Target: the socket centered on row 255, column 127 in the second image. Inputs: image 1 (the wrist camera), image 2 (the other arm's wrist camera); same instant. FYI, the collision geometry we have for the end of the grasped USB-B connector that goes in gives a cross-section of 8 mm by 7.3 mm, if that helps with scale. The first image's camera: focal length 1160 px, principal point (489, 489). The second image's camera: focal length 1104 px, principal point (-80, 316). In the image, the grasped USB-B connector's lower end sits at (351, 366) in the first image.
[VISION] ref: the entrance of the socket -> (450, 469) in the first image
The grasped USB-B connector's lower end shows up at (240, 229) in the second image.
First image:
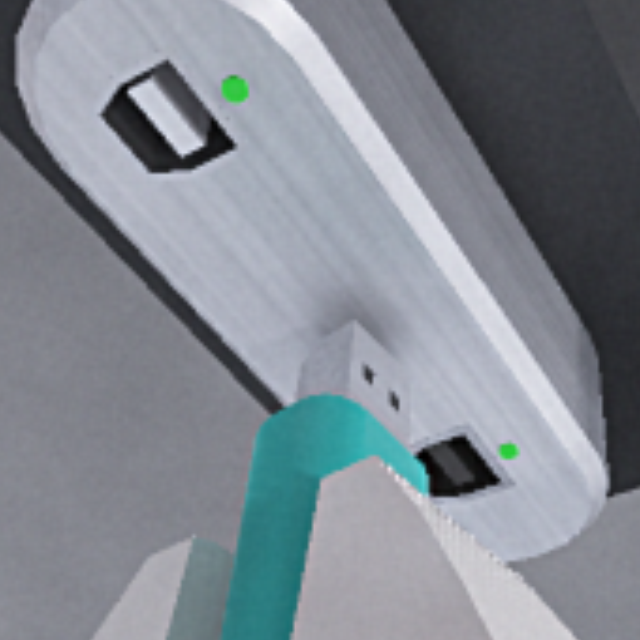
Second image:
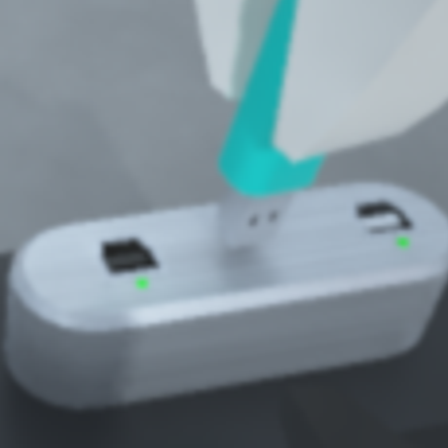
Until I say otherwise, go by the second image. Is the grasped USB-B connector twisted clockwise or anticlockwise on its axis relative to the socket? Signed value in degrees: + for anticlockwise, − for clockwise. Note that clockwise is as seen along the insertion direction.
+7
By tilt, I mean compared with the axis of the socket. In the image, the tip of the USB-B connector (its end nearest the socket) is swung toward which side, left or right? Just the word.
left
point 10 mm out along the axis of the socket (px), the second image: (136, 207)
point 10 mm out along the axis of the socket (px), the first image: (447, 547)
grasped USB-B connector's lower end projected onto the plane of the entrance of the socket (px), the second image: (237, 240)
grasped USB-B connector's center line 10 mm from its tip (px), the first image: (345, 441)
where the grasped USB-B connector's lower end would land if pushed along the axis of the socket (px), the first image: (354, 347)
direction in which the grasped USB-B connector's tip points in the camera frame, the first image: [-0.03, -0.70, 0.71]
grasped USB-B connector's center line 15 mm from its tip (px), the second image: (270, 157)
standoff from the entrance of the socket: 2.4 mm
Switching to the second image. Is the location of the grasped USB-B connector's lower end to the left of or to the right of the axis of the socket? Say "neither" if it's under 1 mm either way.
right
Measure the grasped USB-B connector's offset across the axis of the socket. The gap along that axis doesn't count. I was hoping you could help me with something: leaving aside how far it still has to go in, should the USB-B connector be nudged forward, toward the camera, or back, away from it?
forward
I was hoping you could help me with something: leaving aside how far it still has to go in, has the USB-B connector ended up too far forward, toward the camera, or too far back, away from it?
back
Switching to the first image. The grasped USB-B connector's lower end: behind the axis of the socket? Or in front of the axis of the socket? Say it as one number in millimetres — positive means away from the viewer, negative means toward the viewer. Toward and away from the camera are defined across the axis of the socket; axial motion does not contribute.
-15.9
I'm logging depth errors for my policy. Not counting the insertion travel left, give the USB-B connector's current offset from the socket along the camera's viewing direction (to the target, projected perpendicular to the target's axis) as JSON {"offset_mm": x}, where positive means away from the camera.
{"offset_mm": -15.9}
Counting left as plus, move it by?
-10.0 mm
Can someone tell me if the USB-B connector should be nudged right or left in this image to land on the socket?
It should be nudged right.
